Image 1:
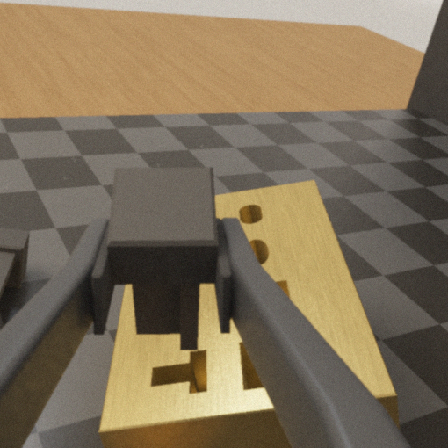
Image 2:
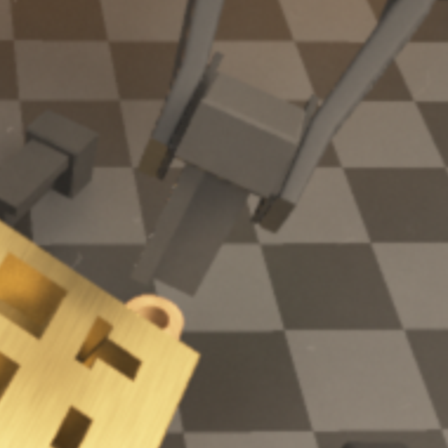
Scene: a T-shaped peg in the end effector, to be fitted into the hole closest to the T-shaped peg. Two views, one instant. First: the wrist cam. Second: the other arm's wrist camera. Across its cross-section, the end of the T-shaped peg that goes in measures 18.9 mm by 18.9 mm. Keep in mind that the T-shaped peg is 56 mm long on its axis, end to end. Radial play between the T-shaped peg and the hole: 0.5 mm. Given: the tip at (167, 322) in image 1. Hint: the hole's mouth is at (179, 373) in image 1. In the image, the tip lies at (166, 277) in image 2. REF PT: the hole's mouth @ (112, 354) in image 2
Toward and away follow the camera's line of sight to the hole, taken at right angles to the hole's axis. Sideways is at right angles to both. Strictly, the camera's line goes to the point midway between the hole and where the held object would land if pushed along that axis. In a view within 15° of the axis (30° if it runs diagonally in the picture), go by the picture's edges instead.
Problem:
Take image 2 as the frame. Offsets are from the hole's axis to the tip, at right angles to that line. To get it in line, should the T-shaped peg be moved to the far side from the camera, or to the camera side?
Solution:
To the camera side, 9.5 mm.
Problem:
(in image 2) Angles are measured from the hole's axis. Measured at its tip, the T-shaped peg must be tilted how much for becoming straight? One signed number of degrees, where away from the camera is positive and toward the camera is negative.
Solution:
+16°
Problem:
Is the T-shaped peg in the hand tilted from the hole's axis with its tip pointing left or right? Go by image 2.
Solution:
Right
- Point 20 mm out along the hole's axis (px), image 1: (167, 328)
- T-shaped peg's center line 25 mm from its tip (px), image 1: (165, 275)
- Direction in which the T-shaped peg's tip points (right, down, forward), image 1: [-0.01, 0.74, 0.67]
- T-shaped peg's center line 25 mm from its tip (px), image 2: (203, 205)
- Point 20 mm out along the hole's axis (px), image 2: (143, 323)
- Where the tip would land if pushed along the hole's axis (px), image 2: (117, 327)
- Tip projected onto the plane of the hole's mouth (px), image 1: (185, 395)
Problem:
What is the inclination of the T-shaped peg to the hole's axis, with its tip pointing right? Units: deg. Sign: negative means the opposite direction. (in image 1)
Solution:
-7
